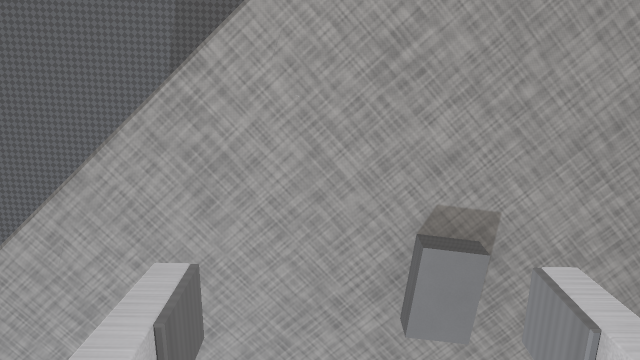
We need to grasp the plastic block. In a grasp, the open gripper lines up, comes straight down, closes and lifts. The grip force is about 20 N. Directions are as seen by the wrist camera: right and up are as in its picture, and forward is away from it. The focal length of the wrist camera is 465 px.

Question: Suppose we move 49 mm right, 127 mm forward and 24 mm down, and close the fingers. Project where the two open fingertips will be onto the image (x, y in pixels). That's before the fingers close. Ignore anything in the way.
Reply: (359, 284) and (511, 286)

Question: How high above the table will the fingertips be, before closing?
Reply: 4 mm

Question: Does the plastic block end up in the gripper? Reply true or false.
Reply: true

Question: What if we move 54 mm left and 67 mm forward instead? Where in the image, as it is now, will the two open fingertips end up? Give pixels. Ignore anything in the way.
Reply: (107, 255) and (309, 257)
